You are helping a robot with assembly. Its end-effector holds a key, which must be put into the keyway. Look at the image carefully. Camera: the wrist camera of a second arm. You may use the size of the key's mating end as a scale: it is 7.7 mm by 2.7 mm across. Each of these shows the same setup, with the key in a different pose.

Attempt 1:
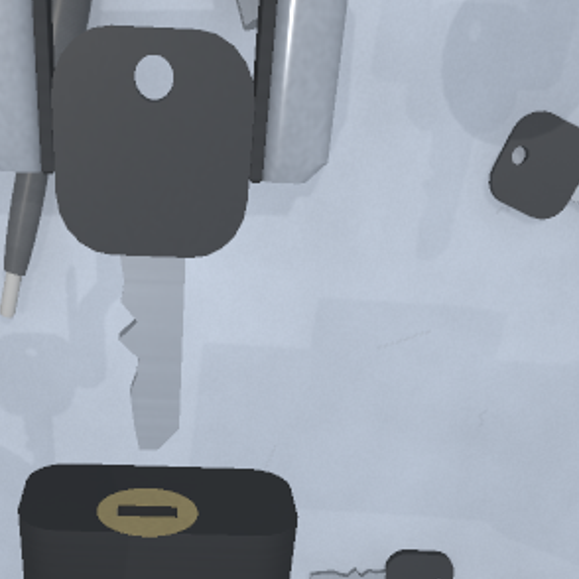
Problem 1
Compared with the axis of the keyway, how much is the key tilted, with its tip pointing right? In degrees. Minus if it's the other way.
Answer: 0
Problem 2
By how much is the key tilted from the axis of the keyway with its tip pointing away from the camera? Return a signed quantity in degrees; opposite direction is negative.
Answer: 0
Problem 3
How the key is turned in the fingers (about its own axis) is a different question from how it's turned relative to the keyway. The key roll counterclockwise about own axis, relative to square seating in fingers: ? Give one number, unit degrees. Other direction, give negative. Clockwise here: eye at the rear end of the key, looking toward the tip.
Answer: 0
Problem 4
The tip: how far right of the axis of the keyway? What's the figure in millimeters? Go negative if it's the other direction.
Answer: 0
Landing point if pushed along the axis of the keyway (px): (147, 511)

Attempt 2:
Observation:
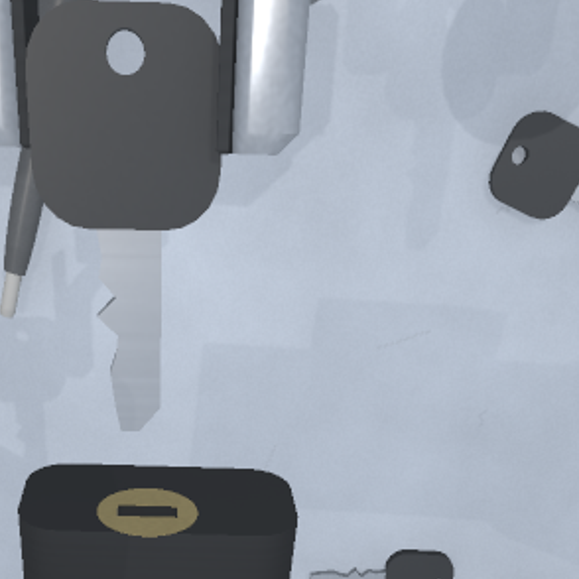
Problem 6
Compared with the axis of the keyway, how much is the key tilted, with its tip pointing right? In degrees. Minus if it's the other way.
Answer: 1
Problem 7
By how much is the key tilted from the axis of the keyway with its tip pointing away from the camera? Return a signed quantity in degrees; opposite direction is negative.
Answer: -5
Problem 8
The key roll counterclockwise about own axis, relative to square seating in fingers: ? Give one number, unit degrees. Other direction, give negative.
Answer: 15
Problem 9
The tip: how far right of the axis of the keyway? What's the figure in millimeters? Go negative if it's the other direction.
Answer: -2
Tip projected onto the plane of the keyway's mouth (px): (130, 508)

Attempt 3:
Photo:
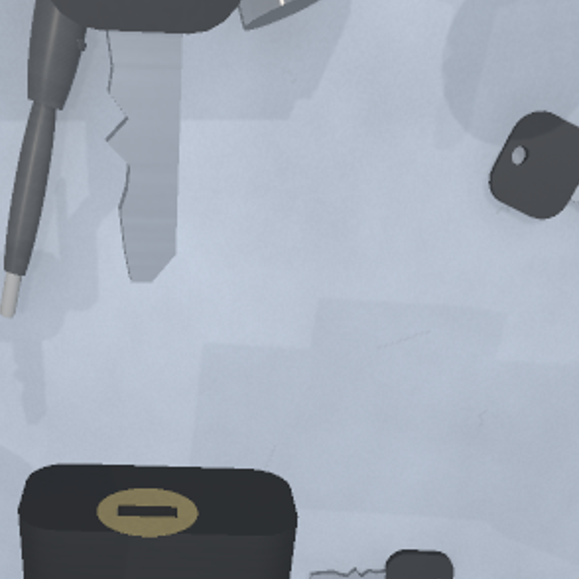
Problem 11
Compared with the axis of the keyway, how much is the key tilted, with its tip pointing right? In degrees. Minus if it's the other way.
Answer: 0
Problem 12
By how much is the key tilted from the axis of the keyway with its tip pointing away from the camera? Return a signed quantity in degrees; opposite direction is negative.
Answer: 0
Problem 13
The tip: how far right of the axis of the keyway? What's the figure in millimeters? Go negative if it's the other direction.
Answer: -1
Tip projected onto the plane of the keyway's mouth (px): (138, 510)

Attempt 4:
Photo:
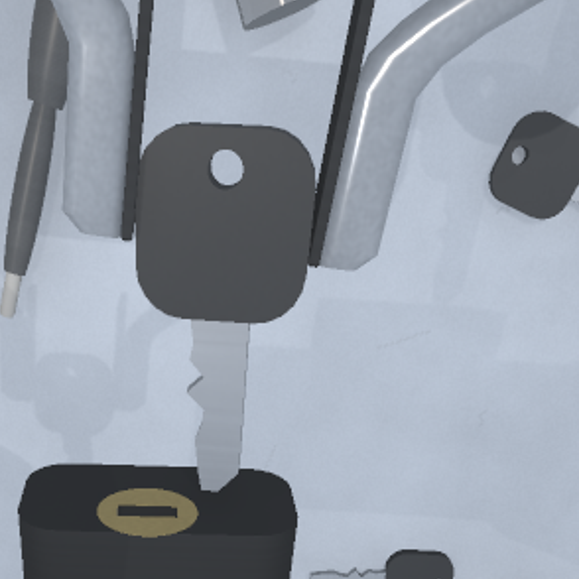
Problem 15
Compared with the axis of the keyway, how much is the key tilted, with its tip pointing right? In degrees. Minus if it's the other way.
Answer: 1
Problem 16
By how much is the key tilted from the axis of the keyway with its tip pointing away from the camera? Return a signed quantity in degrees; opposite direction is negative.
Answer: -1
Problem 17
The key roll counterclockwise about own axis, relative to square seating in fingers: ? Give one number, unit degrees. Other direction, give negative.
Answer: -9
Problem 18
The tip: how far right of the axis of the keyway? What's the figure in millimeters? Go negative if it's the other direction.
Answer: 9
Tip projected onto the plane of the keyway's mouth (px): (210, 492)

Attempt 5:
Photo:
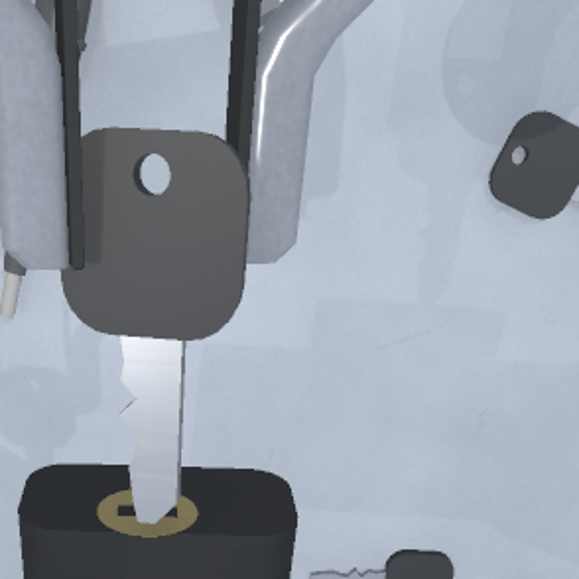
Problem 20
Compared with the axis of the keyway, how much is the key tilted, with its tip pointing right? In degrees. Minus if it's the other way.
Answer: 0
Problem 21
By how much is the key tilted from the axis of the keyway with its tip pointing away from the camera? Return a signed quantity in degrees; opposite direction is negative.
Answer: -6
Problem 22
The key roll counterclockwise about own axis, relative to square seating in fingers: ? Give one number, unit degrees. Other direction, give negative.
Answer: -26
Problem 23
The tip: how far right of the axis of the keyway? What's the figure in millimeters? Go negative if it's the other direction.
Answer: 0
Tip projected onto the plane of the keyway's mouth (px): (148, 526)

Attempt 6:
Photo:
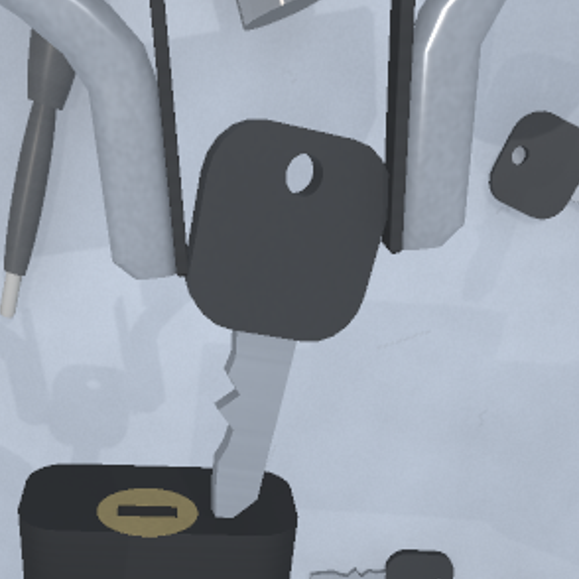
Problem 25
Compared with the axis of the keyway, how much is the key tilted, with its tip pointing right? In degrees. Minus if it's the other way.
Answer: -8
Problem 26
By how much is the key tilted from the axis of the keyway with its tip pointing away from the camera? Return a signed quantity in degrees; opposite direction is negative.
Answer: -5
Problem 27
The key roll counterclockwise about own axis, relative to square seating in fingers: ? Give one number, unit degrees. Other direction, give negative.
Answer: 9
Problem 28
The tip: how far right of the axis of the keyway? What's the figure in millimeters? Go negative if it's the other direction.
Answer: 10
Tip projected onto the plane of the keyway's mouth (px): (220, 528)

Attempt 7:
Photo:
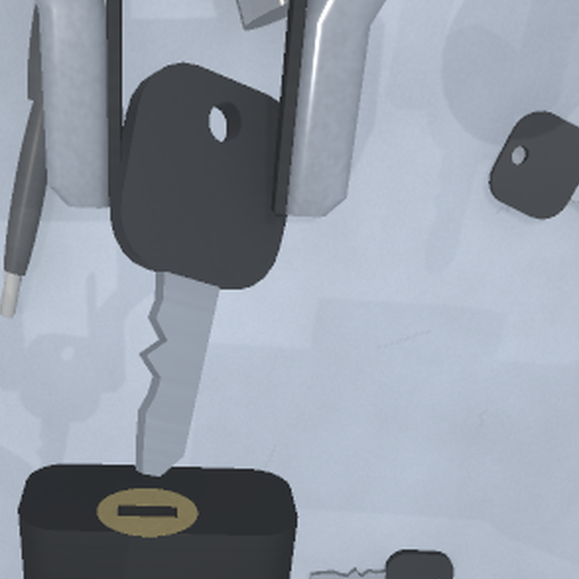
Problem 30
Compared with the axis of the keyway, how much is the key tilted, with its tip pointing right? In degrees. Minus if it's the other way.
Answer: -11
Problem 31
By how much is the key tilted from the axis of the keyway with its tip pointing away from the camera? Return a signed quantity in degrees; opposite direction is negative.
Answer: -19
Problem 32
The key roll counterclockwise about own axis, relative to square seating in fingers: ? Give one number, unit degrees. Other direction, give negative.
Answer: 23
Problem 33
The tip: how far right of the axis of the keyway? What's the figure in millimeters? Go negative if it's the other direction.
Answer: 0
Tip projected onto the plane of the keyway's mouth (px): (146, 527)

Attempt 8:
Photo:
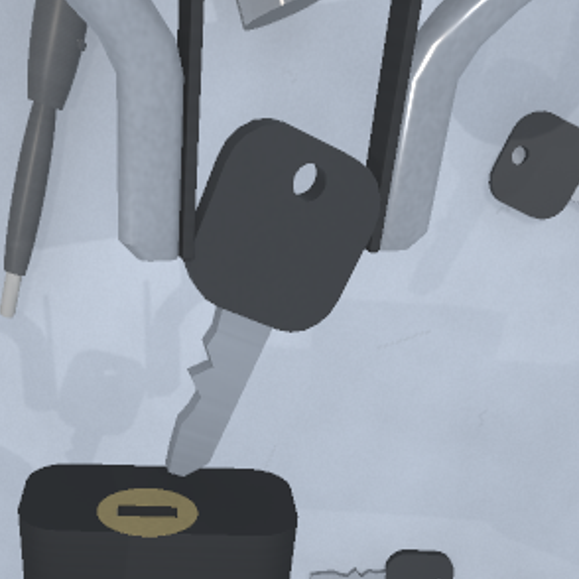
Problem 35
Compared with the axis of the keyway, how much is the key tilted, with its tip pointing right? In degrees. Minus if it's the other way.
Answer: -21
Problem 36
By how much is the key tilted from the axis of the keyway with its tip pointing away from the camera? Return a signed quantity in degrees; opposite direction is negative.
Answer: -1
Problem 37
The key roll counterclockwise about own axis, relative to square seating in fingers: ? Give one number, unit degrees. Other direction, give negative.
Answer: -4
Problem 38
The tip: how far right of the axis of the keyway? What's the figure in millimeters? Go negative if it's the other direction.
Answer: 4
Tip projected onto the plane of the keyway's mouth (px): (173, 485)
